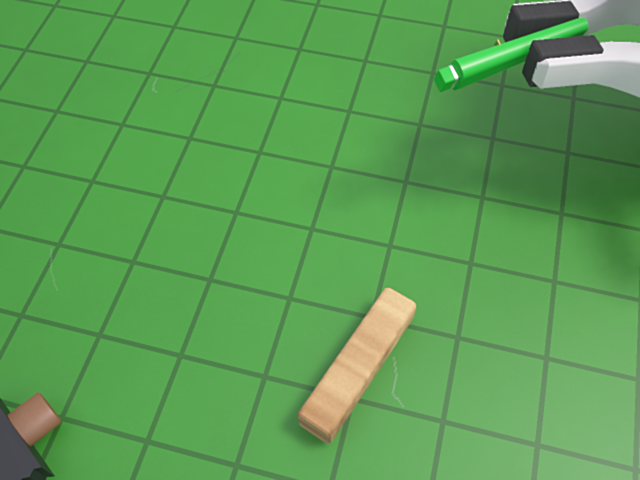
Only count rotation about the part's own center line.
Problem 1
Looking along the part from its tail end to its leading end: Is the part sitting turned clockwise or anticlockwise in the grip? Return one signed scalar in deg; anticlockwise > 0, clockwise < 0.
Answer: +25.1
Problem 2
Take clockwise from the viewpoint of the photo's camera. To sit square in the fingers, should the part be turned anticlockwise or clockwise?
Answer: anticlockwise
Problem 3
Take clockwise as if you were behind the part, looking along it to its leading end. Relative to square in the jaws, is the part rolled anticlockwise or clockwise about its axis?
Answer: anticlockwise
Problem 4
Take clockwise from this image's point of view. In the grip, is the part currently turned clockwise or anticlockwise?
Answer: clockwise
